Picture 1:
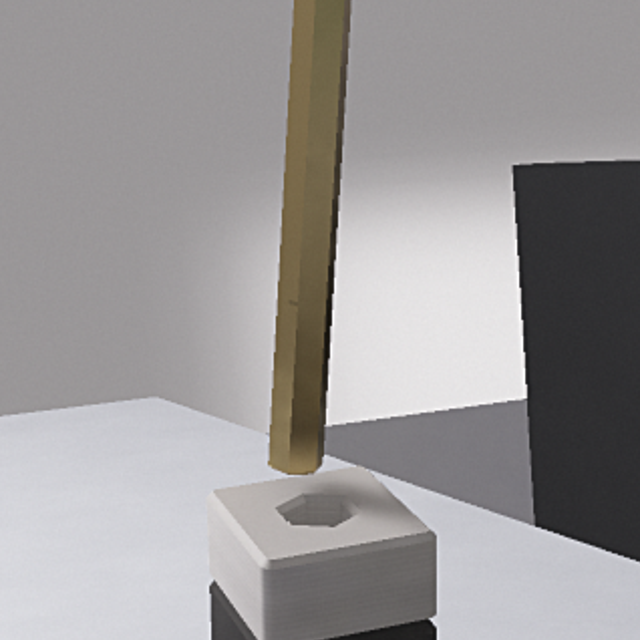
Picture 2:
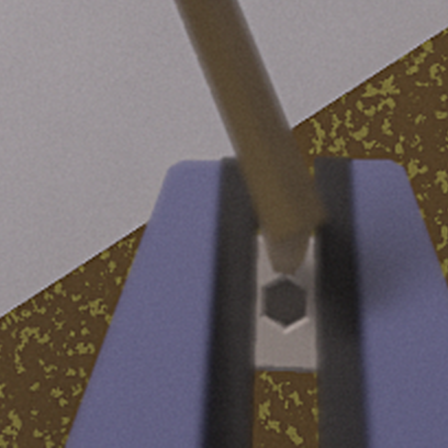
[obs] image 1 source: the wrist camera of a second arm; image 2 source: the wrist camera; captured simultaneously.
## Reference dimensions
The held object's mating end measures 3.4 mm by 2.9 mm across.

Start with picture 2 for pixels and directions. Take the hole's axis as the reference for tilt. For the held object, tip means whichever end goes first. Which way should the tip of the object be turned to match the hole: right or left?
Right
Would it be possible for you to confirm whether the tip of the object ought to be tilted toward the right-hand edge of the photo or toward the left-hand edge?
It ought to be tilted toward the right-hand edge.
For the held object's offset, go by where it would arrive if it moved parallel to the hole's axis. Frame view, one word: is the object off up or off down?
up
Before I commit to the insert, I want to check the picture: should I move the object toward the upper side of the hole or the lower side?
Move it toward the lower side in the picture.
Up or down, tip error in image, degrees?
Down 2°
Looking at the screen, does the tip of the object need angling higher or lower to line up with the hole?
Higher
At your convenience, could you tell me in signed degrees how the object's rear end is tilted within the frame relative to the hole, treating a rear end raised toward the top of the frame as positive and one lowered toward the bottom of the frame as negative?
+2°
